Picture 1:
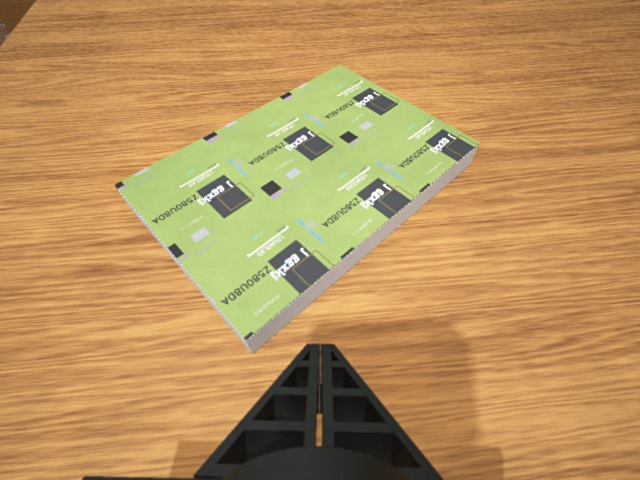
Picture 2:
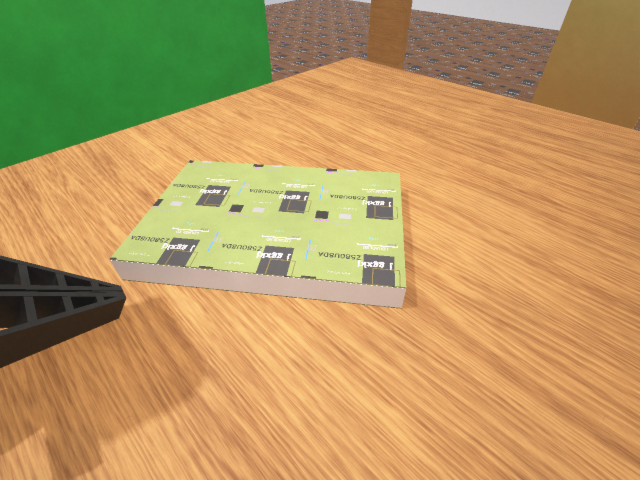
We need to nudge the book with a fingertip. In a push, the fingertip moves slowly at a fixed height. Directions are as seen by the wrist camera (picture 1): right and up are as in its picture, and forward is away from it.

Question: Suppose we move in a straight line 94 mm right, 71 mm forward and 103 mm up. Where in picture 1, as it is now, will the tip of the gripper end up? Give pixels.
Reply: (468, 157)

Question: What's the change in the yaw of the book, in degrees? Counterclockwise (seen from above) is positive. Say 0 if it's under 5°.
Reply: 0
